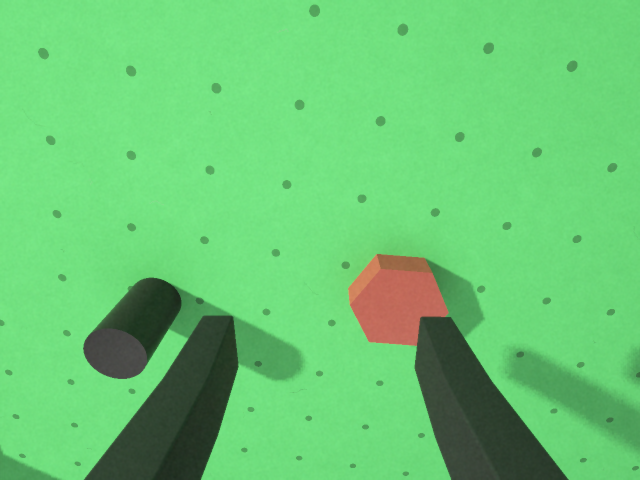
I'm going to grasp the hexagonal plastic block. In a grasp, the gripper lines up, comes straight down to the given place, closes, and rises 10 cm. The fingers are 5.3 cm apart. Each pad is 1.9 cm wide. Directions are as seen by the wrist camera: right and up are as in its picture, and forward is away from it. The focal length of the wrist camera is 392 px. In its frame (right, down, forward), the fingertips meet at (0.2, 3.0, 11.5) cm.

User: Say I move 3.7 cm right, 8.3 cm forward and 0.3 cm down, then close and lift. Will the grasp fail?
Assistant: No.
